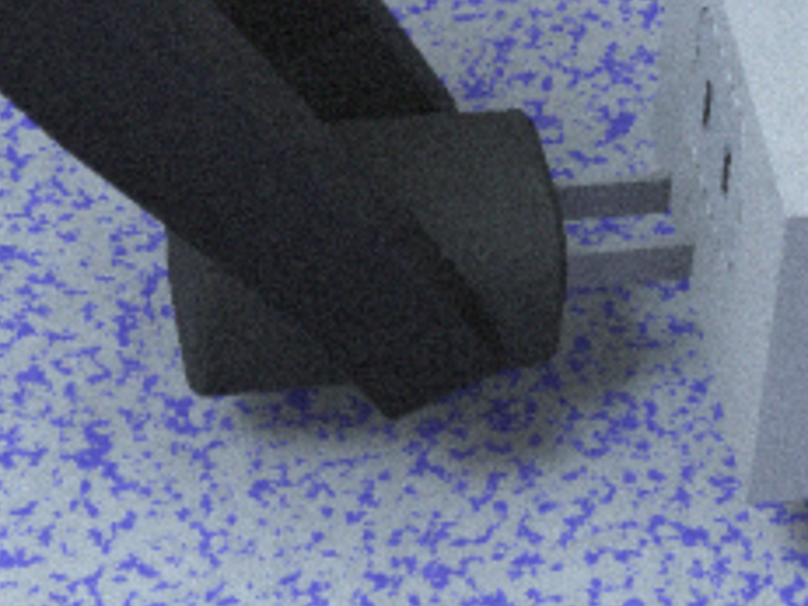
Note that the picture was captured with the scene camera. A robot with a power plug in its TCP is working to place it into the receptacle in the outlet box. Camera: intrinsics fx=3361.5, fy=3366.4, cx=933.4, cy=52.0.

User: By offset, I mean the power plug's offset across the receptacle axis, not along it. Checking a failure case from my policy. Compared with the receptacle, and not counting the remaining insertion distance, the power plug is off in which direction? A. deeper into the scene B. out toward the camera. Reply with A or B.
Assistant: A
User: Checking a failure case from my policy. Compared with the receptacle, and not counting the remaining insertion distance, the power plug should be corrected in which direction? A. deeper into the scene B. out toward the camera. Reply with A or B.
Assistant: B
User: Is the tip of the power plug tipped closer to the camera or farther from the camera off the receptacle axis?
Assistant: Farther
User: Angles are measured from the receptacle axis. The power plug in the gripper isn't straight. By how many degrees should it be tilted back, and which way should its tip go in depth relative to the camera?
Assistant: 4°, tip toward the camera
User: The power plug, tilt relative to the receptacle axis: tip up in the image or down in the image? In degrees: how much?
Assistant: Up, 1°
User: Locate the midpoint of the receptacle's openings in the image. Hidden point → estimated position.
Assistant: [716, 138]
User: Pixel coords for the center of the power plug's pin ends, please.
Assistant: [680, 224]
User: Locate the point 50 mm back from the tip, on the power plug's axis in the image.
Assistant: [301, 255]
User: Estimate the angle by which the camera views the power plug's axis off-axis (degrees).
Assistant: 76°
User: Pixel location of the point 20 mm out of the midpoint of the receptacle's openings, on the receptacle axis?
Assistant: [558, 147]
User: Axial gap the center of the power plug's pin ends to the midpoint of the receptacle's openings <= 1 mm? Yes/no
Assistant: Yes
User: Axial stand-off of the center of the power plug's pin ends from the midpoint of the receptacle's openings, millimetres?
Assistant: 0.6 mm
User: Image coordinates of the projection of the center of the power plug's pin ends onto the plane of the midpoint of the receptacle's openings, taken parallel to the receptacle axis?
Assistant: [685, 224]
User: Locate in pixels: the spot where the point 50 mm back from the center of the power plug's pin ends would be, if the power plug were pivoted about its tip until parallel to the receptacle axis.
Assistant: [298, 248]
